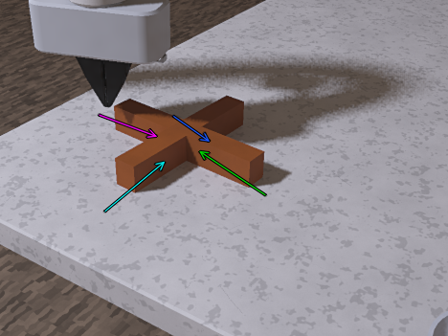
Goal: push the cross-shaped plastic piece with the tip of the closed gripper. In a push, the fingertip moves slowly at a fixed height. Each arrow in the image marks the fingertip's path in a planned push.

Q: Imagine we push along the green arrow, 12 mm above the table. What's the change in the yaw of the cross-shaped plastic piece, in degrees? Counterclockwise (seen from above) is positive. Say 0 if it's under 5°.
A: 9
